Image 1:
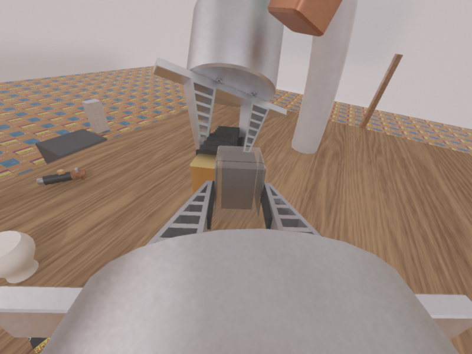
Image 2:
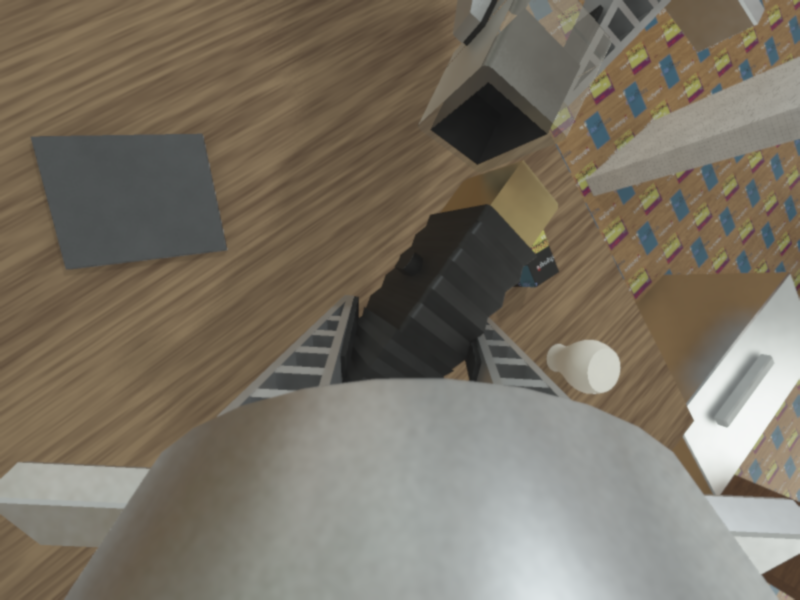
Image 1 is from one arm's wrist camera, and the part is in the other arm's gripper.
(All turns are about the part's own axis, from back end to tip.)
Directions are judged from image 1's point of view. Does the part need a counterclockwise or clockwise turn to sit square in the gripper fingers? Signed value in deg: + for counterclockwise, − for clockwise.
-24

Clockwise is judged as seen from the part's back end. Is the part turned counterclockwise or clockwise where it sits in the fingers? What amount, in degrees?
Clockwise, 24 degrees

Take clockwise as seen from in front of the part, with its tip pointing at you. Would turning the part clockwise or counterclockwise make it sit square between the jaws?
Clockwise

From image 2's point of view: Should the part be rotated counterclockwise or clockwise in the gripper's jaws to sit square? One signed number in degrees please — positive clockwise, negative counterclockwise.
-24

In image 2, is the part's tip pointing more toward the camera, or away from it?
Away
